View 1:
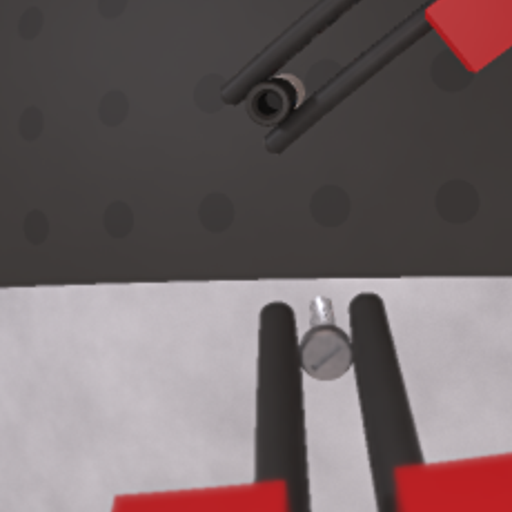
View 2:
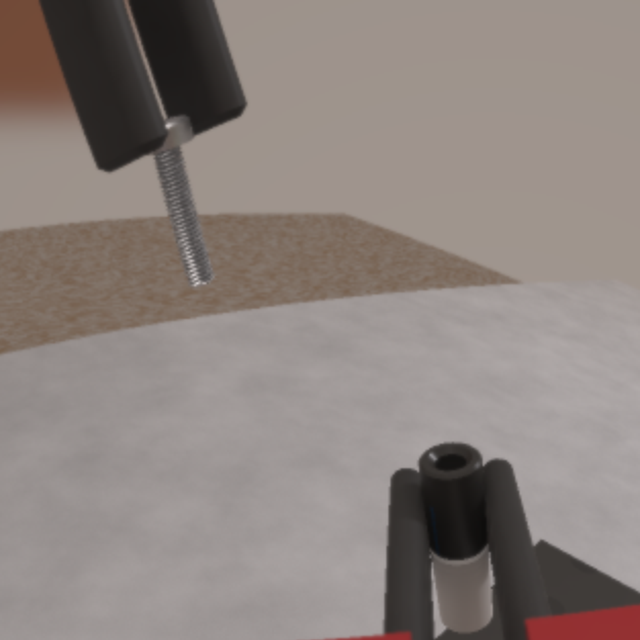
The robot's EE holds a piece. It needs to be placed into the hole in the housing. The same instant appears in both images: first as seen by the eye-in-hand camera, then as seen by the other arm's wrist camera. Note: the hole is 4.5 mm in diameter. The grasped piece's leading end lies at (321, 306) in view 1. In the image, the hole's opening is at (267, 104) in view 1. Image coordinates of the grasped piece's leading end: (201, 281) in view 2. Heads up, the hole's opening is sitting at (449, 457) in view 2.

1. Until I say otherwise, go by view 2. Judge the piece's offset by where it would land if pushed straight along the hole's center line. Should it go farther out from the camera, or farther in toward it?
Farther in toward the camera, 17.5 mm.
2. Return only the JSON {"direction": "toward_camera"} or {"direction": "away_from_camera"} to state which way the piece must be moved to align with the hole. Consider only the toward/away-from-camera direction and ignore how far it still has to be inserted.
{"direction": "toward_camera"}
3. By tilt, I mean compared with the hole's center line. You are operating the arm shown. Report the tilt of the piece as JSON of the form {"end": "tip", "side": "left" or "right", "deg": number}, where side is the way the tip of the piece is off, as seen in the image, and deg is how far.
{"end": "tip", "side": "right", "deg": 2}
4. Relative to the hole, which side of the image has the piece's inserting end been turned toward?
Right
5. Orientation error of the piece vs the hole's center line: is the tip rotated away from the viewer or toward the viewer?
away
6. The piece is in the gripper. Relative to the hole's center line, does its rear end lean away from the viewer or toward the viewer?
toward
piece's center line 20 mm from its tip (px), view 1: (325, 349)
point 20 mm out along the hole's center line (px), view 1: (250, 115)
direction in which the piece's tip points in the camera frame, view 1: [-0.13, -0.35, 0.93]
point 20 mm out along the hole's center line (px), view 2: (436, 320)
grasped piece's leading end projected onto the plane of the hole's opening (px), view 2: (242, 438)
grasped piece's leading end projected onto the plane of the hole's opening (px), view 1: (329, 260)
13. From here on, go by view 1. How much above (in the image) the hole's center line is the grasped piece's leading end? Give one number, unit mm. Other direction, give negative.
-31.9
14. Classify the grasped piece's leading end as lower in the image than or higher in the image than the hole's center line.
lower
